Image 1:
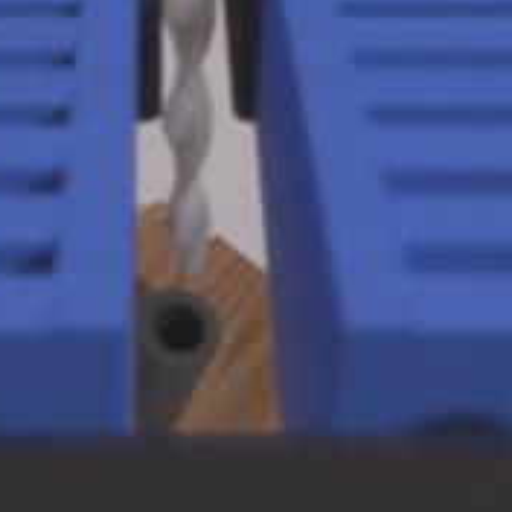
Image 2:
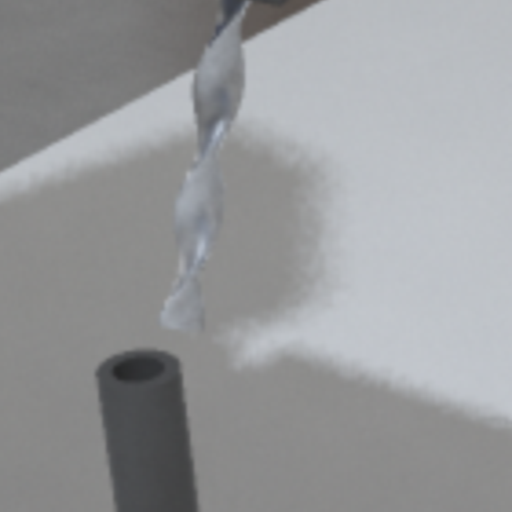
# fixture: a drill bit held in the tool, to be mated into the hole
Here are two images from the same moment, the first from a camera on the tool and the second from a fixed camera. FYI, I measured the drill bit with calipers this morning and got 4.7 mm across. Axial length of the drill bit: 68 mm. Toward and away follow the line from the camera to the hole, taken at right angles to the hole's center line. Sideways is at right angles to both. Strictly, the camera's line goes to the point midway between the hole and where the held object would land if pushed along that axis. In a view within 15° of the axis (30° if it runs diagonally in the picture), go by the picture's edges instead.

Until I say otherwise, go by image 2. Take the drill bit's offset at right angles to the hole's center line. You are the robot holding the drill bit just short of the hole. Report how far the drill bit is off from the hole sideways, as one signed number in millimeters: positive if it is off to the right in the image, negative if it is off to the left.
+4 mm
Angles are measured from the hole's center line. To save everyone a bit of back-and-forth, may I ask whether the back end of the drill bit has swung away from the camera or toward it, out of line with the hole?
Away
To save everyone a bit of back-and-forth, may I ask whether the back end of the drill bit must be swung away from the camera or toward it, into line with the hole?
Toward
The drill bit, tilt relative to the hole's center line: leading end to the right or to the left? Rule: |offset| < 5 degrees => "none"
Left
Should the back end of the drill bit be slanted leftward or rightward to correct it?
It should be slanted leftward.
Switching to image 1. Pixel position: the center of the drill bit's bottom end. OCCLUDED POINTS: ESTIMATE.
[184, 260]
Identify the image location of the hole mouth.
[179, 327]
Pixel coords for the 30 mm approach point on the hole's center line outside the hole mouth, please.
[276, 135]
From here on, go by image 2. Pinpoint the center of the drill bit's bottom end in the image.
[180, 327]
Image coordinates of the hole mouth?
[138, 369]
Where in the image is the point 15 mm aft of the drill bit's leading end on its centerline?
[205, 172]
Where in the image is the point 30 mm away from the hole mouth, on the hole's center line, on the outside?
[98, 72]
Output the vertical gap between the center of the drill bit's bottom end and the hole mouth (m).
0.004
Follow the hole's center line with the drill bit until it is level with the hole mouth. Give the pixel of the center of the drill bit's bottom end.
[185, 365]
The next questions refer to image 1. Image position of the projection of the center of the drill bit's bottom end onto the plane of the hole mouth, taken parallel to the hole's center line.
[173, 283]
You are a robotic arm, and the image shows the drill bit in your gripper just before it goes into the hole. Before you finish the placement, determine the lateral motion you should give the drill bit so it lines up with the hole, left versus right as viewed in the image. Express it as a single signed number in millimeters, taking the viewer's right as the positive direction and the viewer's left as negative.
+2 mm
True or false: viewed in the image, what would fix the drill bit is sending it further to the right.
True
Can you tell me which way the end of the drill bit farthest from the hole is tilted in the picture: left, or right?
Left
